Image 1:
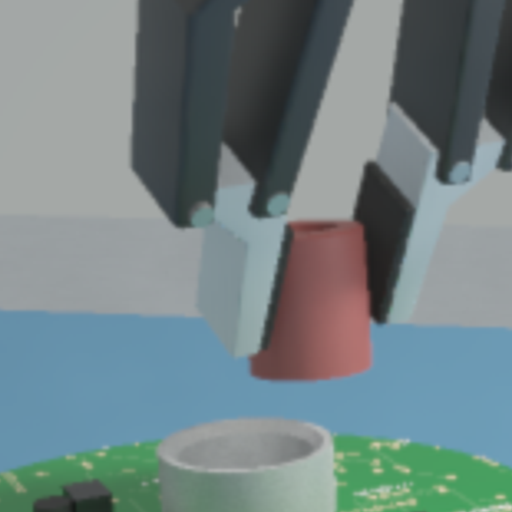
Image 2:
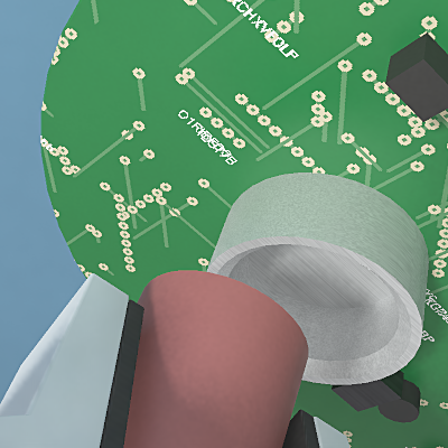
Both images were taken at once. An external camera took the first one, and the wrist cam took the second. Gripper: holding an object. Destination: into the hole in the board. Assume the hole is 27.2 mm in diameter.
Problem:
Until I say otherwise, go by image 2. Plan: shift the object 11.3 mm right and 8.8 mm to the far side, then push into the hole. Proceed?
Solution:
No. Swing the object's back end 3° right and 3° to the near side, pivoting on its leading end. Then make that move, and guide it straight in.
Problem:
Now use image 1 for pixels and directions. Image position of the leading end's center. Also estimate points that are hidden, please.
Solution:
[311, 368]
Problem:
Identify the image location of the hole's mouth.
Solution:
[244, 443]
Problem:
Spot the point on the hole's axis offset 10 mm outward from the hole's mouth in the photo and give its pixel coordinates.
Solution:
[241, 395]
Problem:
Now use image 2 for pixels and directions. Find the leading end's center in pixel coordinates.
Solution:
[222, 329]
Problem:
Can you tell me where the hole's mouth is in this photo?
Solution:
[308, 315]
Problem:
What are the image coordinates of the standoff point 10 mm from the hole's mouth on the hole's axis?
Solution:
[295, 370]
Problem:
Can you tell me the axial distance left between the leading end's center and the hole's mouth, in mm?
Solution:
13.4
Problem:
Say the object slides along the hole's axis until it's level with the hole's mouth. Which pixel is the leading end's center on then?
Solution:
[246, 257]
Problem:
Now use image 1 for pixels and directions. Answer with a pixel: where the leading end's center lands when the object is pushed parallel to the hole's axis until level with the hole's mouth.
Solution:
[314, 433]
